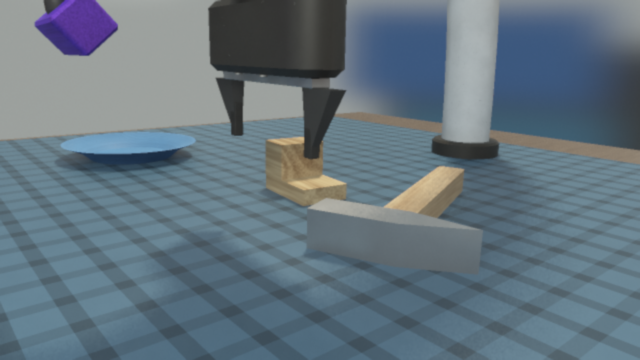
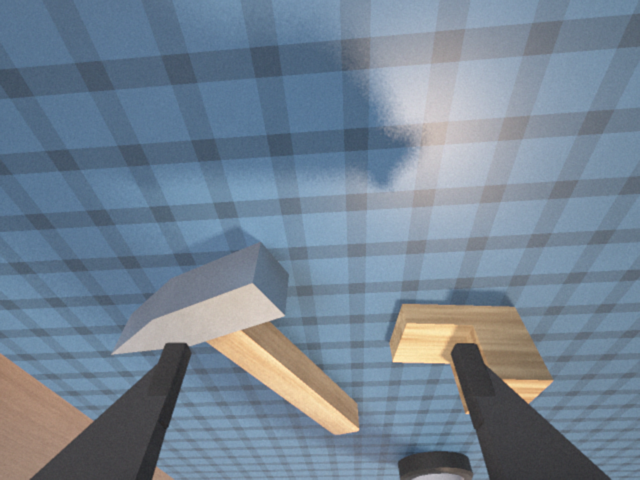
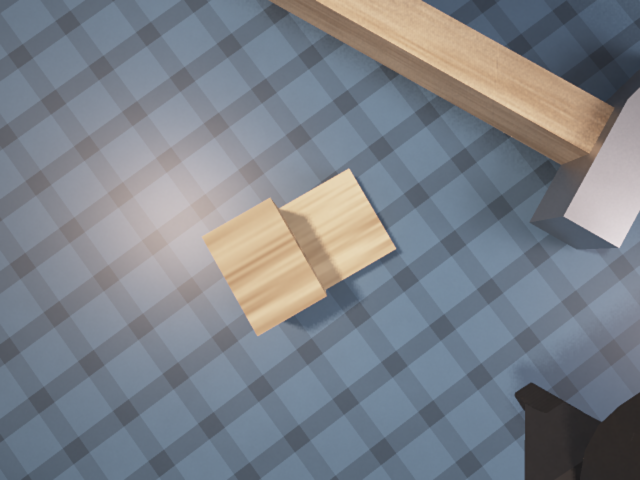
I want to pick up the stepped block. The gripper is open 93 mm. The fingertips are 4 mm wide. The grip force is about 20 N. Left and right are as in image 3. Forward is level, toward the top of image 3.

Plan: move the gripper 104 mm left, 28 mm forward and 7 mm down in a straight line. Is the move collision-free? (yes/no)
yes
